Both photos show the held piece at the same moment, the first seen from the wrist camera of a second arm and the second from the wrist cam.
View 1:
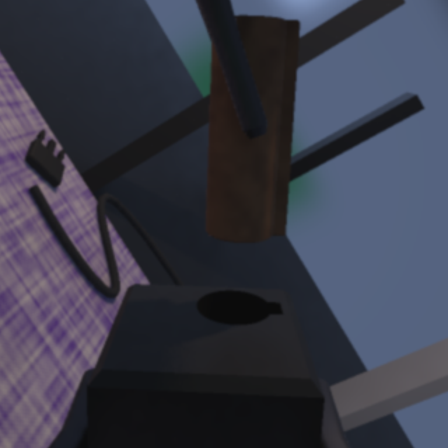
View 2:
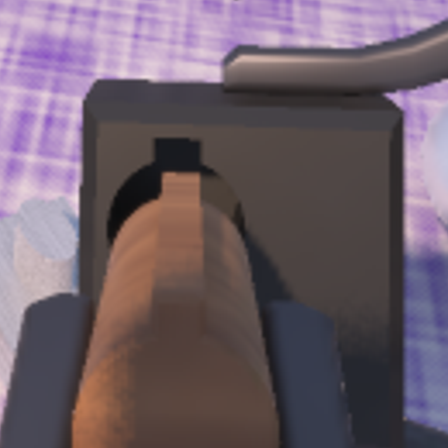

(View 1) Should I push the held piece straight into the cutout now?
Yes. It's lined up and straight, so slide it straight in.
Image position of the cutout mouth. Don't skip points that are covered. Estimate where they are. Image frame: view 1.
(233, 306)
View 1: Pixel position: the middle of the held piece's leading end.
(239, 232)
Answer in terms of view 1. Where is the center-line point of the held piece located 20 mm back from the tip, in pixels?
(243, 140)
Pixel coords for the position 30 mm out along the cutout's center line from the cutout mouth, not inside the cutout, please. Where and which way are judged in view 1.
(239, 176)
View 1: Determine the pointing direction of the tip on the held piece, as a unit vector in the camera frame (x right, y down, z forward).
[-0.03, 0.98, 0.20]
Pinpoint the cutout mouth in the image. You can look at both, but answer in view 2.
(176, 229)
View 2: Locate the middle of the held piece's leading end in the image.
(179, 266)
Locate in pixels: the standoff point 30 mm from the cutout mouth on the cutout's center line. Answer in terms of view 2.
(173, 306)
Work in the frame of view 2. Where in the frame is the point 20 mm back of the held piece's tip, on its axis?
(177, 327)
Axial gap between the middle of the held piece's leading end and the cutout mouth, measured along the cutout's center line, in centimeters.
1.76 cm
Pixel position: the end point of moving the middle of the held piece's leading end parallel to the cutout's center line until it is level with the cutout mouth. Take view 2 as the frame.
(179, 225)
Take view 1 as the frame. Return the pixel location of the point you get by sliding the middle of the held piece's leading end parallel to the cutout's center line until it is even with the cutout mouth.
(235, 307)
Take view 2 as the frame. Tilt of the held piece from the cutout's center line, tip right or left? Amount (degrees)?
0°
